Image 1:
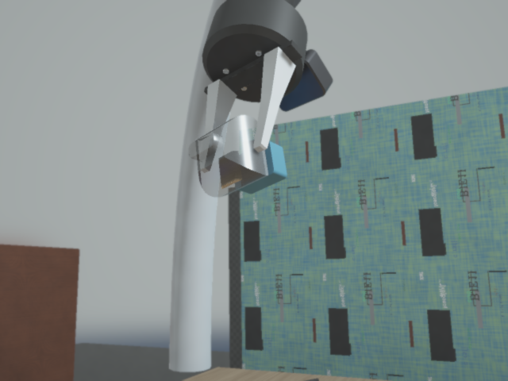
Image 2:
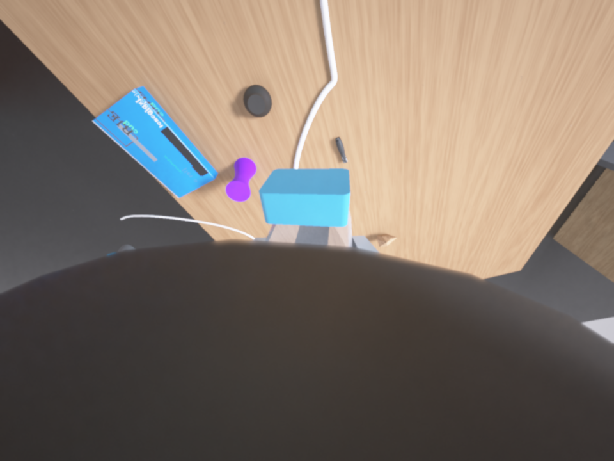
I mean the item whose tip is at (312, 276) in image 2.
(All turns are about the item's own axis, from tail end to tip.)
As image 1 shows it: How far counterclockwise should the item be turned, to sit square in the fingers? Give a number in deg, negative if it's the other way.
-6
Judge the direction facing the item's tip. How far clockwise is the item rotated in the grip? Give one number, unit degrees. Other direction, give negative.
-6
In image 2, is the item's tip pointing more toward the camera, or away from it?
away
